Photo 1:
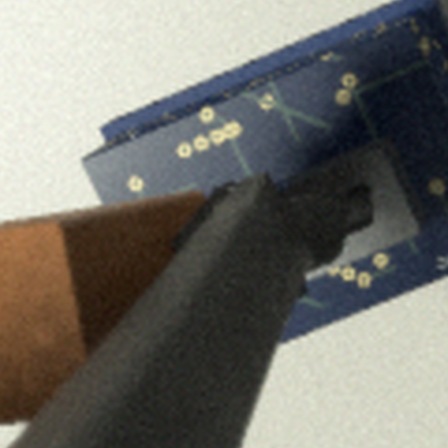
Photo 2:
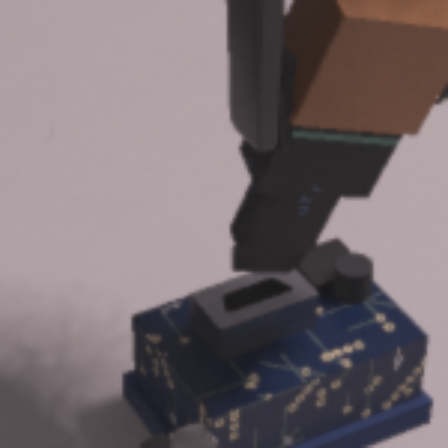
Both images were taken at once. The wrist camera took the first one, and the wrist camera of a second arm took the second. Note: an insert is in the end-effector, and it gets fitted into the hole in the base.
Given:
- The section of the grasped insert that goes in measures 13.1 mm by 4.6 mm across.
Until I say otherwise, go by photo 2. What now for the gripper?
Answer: Swing the insert's tail end 20° left and 4° farther from the camera, pivoting on its leading end. Twist it 11° counterclockwise, as seen from its tail end. Shift the insert 2 mm farther from the camera. Then push it straight in.
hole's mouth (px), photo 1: [324, 222]
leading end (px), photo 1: [311, 226]
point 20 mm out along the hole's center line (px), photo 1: [293, 272]
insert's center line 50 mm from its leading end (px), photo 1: [6, 320]
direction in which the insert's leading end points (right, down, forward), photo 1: [0.30, -0.10, 0.95]
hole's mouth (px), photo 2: [254, 293]
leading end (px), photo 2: [258, 264]
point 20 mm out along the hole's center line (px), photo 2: [257, 199]
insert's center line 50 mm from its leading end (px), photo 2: [380, 21]
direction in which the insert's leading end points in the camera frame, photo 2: [-0.29, 0.56, 0.78]
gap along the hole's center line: 8 mm
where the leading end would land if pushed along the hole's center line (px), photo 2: [256, 299]
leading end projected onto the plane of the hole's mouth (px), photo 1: [322, 209]
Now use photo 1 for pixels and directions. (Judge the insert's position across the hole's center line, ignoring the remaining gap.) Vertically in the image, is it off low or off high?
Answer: High
